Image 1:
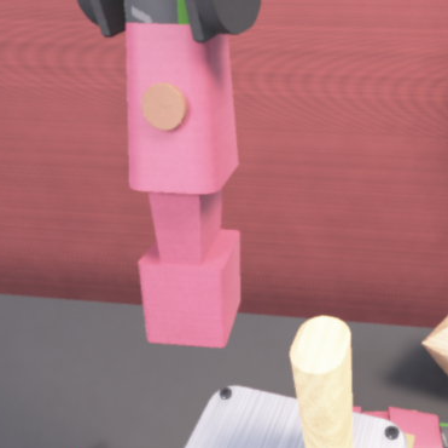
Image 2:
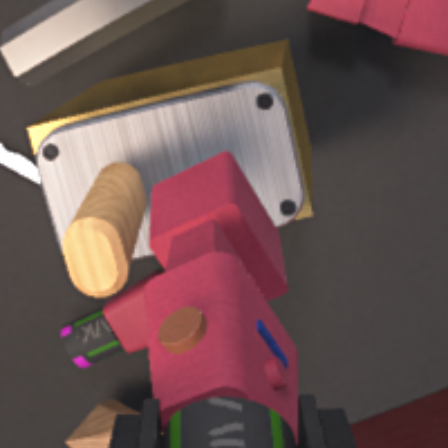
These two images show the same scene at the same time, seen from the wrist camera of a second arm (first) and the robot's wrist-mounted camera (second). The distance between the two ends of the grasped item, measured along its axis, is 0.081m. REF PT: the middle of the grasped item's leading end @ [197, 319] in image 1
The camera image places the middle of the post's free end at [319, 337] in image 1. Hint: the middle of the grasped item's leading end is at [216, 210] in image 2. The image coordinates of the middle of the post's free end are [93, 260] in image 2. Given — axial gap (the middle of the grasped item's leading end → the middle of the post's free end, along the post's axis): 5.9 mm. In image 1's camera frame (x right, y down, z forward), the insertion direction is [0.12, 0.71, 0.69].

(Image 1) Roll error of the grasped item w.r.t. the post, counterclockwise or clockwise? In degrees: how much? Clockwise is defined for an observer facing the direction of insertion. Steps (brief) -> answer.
Across its leading end, its midline runs from [161, 317] to [233, 322]
Matched to the post, that would run from [165, 312] to [230, 327]
So it's rolled about 15° counterclockwise
So: 15° counterclockwise
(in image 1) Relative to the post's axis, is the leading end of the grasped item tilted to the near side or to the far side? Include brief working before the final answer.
If it were straight, the grasped item would be seen about 47° from end-on
It's seen about 60° from end-on
Its rear end leans 60 - 47 = 13° to the far side, so its leading end points to the near side
So: Near side
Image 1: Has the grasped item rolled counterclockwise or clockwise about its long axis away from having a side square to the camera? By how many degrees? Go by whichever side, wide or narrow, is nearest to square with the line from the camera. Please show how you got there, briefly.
Across its leading end, its midline runs from [161, 317] to [233, 322]
Square to the camera, that would run from [159, 321] to [233, 317]
So it's rolled about 15° clockwise
So: 15° clockwise
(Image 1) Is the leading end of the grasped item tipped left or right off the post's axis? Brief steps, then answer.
Leading end at [197, 319]
50 mm back along its center line: [184, 83]
If it were straight, that would be at [124, 105]
The difference has a component of 56.2 px right
At about 5.82 px/mm, that's 56.2 / 5.82 = 9.7 mm
Its rear end leans asin(9.7 / 50) = 11° that way, so its leading end points left
So: Left
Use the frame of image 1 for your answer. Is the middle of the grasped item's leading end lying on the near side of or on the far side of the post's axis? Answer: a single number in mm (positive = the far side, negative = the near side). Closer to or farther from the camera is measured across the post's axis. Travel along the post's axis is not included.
8.5
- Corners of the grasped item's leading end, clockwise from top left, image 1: [174, 295], [240, 299], [224, 348], [145, 342]
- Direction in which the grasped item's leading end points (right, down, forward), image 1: [-0.03, 0.88, 0.48]
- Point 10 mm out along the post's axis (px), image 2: [87, 277]
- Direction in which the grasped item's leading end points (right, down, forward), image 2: [-0.05, -0.57, 0.82]
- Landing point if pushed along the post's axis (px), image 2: [216, 202]
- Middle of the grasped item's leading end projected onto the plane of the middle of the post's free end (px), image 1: [203, 336]
